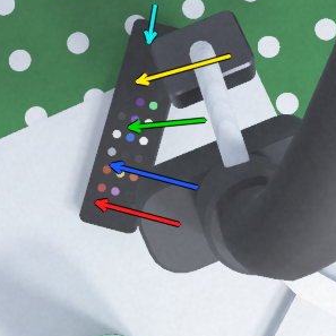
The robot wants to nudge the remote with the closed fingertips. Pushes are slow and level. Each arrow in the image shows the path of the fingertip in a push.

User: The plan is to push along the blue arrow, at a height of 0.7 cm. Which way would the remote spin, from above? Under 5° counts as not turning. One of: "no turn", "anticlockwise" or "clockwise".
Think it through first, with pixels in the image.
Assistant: The push goes from [196, 187] to [112, 165].
In the image, it goes mostly left.
The center of mass is at [135, 125].
The push's line passes below the center of mass.
Pushing left, below the center of mass, turns it clockwise.
Answer: clockwise
